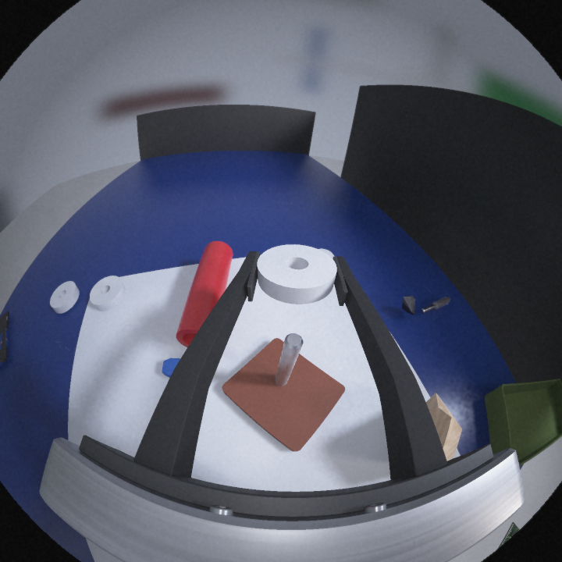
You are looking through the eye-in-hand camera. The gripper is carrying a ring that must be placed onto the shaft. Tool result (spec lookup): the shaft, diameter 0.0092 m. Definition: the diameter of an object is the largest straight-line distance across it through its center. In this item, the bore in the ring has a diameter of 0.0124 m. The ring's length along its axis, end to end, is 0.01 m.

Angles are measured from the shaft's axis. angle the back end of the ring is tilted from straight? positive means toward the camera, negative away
-5°
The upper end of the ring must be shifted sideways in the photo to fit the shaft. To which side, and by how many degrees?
Right, 6°
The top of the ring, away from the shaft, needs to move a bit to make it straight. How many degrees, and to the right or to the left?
6° to the right
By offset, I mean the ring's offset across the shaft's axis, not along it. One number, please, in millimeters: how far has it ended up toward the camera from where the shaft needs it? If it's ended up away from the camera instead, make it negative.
-34.5 mm
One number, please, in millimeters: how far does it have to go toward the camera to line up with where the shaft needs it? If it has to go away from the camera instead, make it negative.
+34.5 mm
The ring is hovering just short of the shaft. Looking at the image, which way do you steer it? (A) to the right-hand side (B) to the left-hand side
A
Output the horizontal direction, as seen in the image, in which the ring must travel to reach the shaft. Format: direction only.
right
